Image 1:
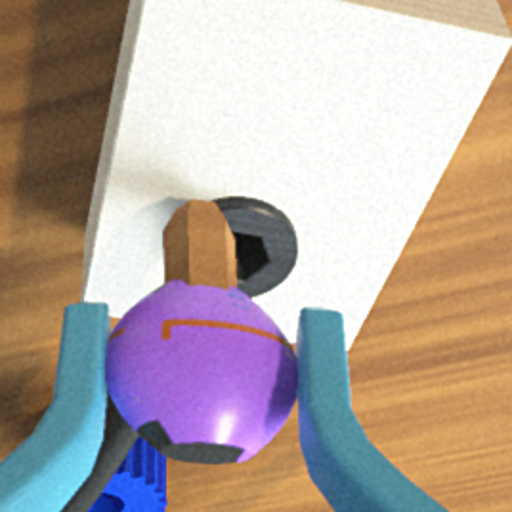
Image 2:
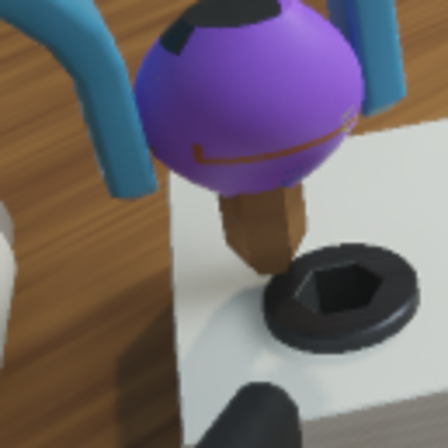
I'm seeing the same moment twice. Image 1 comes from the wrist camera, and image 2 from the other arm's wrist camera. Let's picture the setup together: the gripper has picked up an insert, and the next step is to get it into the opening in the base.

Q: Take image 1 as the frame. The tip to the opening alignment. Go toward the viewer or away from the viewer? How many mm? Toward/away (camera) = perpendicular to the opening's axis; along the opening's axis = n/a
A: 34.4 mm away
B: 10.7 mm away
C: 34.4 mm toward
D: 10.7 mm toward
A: B
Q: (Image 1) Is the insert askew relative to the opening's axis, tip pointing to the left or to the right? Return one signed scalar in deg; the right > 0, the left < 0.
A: +1
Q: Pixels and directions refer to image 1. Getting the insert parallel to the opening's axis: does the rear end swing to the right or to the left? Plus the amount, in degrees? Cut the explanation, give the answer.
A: right, 1 deg
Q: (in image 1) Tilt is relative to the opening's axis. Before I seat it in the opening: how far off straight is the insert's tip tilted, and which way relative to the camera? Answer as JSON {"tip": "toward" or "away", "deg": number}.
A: {"tip": "toward", "deg": 12}
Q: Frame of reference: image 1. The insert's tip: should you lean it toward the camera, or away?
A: away
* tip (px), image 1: (198, 212)
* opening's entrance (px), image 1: (235, 257)
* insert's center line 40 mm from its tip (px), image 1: (205, 445)
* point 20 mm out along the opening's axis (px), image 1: (241, 347)
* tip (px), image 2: (270, 258)
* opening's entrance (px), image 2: (338, 287)
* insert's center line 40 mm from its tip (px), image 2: (238, 16)
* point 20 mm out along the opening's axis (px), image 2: (315, 156)
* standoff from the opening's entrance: 0.8 mm
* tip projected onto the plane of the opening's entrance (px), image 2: (271, 263)
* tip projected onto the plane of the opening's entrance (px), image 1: (198, 208)
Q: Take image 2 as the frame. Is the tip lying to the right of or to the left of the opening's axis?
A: left
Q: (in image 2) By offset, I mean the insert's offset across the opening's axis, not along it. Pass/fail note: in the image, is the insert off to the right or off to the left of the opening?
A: Off to the left
